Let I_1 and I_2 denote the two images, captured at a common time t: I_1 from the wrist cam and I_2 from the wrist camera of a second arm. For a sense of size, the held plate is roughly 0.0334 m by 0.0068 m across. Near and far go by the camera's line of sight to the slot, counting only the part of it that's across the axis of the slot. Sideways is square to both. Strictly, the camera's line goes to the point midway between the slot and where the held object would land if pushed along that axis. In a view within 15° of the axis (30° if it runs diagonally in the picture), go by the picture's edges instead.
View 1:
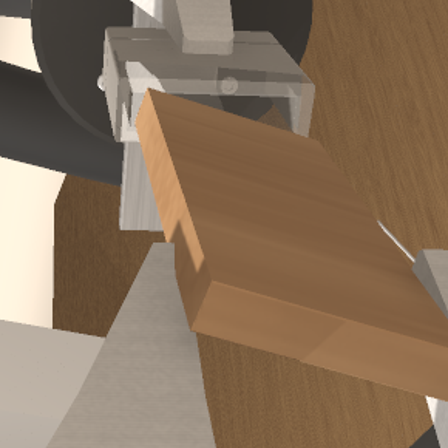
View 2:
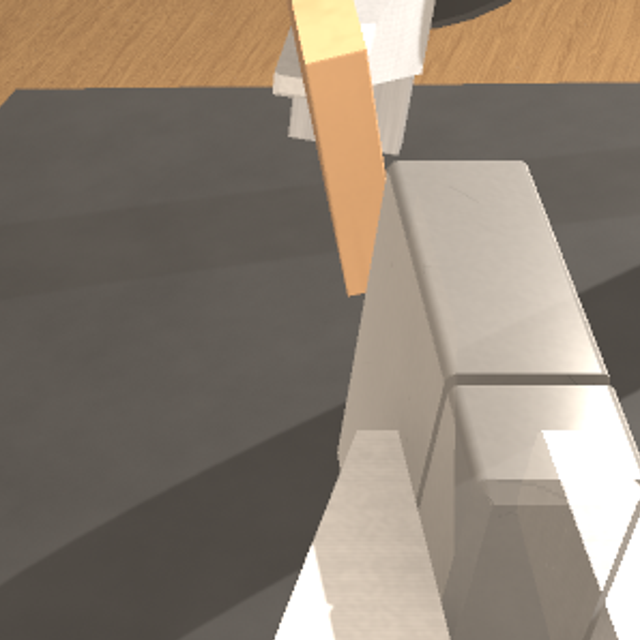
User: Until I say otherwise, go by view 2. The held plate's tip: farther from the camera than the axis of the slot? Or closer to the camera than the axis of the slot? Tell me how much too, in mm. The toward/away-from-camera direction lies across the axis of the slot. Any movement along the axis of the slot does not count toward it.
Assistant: 3.1 mm closer
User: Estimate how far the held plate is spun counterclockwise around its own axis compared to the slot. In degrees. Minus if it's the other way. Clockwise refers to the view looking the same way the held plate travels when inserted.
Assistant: -15.7
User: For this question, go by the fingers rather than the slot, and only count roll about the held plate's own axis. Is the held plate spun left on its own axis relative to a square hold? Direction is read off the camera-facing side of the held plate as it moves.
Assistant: yes
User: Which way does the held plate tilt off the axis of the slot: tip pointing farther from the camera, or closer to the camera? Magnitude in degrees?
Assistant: 0.0°
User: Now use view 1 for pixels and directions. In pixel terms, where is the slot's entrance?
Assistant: (214, 113)
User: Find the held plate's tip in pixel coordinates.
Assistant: (226, 131)
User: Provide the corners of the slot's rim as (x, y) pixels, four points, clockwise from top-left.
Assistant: (132, 93), (298, 98), (293, 132), (130, 128)
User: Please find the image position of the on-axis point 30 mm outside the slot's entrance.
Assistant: (239, 164)
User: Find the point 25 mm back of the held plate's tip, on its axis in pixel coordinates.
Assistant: (251, 180)
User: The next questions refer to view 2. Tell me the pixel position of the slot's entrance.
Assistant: (424, 323)
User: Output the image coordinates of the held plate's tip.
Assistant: (356, 182)
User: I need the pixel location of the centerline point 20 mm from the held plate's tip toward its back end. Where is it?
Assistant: (336, 95)
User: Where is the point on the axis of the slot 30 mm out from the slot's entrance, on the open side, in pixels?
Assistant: (383, 169)
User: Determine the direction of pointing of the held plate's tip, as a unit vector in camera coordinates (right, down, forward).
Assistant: [0.00, 0.72, -0.69]
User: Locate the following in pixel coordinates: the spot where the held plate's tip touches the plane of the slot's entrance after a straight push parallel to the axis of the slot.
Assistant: (387, 310)
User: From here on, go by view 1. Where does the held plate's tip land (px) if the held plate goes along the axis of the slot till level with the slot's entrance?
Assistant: (207, 92)
